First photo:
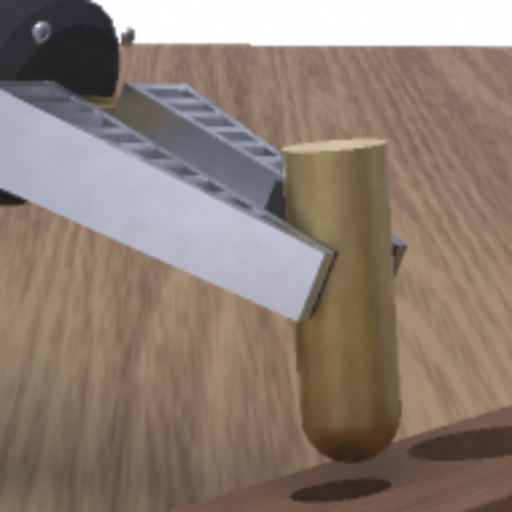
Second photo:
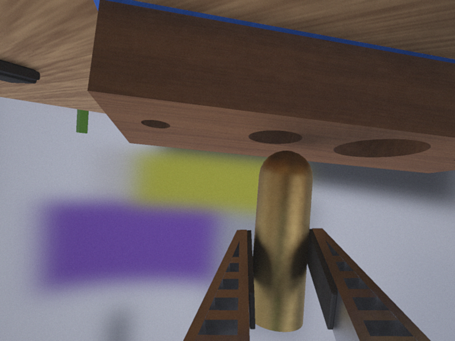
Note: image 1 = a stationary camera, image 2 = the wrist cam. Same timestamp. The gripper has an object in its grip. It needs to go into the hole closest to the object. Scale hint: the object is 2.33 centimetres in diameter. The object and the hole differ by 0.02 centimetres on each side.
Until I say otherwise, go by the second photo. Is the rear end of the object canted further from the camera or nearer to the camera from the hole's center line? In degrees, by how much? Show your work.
Tip at [287, 151]
50 mm back along its center line: [279, 265]
If it were straight, that would be at [282, 267]
The difference has a component of 1.9 px further from the camera
At about 0.47 px/mm, that's 1.9 / 0.47 = 4.0 mm
Its rear end leans asin(4.0 / 50) = 5° that way, so its tip points nearer to the camera
Final answer: 5 deg further
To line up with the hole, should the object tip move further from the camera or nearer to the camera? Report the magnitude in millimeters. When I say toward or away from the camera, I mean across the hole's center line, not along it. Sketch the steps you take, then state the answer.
The second photo: tip at [287, 151], hole at [274, 137]
The first photo: tip at [353, 461], hole at [340, 490]
Let g be the gap along the axis, d the offset away from the second photo's camera, and s the offset to the right in the second photo
s ≈ 5.6 mm
In the second photo it looks 5.8 mm out along the axis: 0.97 g + 0.25 d - 0.01 s = 5.8
In the first photo it looks 3.9 mm across the axis (right is positive): 0.9 d + 0.44 s = 3.9
Solving: g = 5.6 mm, d = 1.6 mm
Final answer: 1.6 mm nearer
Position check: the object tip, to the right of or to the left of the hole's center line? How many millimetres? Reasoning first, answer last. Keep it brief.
Tip at [287, 151], hole at [274, 137]
Gap along the axis ≈ 5.6 mm
Pushed straight in, it lands at [287, 138]
Its miss has a component of 12.8 px to the right
Scale that way ≈ 2.29 px/mm
Offset = 12.8 / 2.29 = 5.6 mm
Final answer: 5.6 mm right
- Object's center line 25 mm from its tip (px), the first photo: [347, 355]
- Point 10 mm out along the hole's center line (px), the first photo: [335, 447]
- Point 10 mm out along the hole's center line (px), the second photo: [273, 159]
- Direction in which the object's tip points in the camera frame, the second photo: [0.08, -1.00, 0.04]
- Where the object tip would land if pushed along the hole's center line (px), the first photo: [356, 484]
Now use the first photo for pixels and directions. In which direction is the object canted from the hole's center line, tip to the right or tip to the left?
Left
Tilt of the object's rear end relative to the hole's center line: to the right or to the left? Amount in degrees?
4 deg right
